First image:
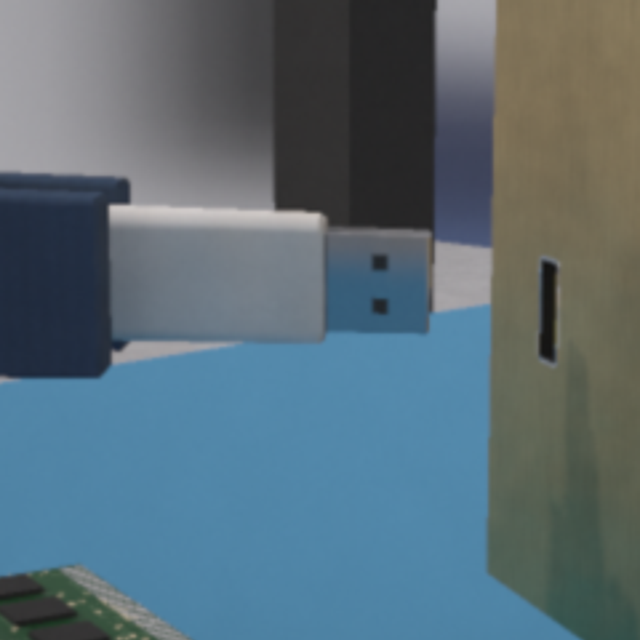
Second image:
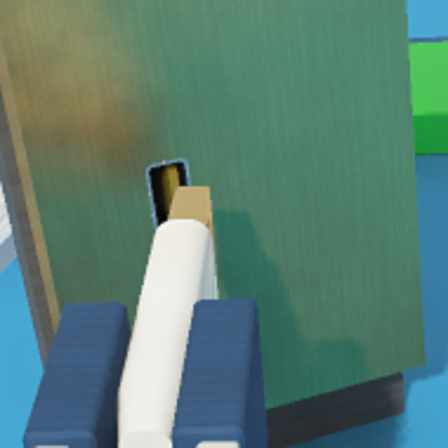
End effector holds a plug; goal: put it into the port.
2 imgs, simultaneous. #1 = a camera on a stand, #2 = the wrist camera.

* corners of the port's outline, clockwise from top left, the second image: (147, 168), (184, 160), (195, 238), (160, 247)

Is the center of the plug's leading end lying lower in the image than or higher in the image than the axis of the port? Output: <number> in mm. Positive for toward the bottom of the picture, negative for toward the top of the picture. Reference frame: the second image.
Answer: -4.1

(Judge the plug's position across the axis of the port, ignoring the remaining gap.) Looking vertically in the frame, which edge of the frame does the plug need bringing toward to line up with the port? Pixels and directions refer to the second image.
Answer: The bottom edge
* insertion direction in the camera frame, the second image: [-0.38, -0.49, 0.78]
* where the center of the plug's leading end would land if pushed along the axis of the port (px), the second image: (166, 179)
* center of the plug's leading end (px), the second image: (196, 225)

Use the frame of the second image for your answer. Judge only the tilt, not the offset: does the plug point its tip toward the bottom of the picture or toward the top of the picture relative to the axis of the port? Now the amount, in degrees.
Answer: up, 1°

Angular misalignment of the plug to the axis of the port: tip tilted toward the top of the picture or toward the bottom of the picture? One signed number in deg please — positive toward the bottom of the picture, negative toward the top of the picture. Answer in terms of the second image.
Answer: -1

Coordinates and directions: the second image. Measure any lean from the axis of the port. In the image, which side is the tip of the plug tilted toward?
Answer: Right

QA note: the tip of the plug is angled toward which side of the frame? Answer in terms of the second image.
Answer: Right
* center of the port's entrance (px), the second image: (172, 204)
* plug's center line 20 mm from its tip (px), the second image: (181, 304)
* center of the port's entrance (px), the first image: (548, 311)
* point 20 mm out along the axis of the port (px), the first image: (392, 317)
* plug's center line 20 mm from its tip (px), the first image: (253, 277)
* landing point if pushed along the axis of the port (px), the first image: (548, 278)
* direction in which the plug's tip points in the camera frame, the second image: [-0.03, -0.54, 0.84]
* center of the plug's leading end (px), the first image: (430, 282)
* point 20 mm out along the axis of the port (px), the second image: (211, 267)

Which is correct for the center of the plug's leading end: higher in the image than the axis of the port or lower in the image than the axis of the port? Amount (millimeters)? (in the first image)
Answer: higher, 4.1 mm

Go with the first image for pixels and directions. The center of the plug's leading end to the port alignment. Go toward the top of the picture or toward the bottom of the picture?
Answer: down
